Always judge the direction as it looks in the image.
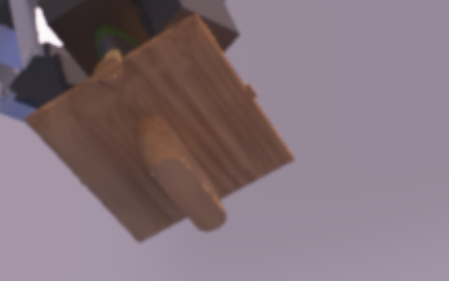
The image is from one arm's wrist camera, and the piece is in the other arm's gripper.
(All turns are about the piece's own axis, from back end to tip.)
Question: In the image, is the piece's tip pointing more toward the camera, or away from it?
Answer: toward

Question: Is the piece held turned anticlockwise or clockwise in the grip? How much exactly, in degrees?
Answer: clockwise, 24°
